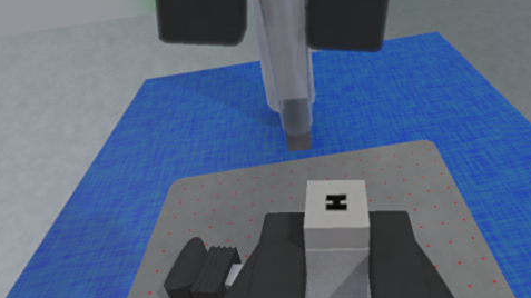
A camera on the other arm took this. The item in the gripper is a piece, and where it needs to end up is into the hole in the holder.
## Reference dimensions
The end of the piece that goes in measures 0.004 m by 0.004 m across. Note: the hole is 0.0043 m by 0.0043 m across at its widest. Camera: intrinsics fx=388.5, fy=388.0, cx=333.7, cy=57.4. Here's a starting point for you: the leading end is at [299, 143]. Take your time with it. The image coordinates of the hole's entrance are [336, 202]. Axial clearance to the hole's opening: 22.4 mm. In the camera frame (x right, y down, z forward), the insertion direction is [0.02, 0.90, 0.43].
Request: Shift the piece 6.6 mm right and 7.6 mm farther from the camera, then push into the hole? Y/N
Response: No. Swing the piece's back end 3° farther from the camera, pivoting on its leading end. Turn it 4° clockwise, as seen from its back end. Then make that move, and push it straight in.

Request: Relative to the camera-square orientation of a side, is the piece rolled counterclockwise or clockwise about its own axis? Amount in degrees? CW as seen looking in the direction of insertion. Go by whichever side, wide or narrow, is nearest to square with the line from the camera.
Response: Clockwise, 4°
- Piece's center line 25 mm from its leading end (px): [284, 9]
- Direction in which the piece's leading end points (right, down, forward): [0.05, 0.87, 0.48]
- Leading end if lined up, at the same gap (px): [334, 116]
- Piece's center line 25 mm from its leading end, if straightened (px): [290, 5]
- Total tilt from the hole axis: 4°
